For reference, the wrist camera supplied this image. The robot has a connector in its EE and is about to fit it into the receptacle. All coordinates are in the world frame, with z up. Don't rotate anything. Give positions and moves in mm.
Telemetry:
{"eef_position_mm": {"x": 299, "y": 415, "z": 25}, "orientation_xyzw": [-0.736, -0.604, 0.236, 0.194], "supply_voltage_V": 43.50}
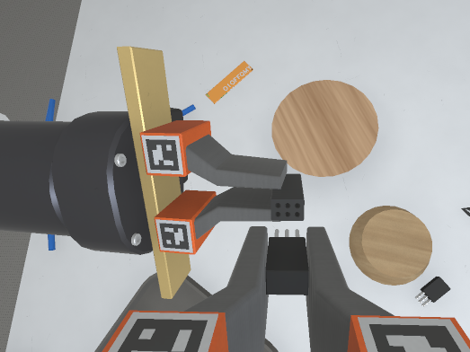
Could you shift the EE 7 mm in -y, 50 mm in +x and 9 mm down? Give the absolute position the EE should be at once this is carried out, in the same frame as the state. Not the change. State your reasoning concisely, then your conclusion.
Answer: Now at {"x": 299, "y": 415, "z": 25}
Move by {"x": 50, "y": -7, "z": -9}
x: 299 + 50 = 349
y: 415 - 7 = 408
z: 25 - 9 = 16
=> {"x": 349, "y": 408, "z": 16}
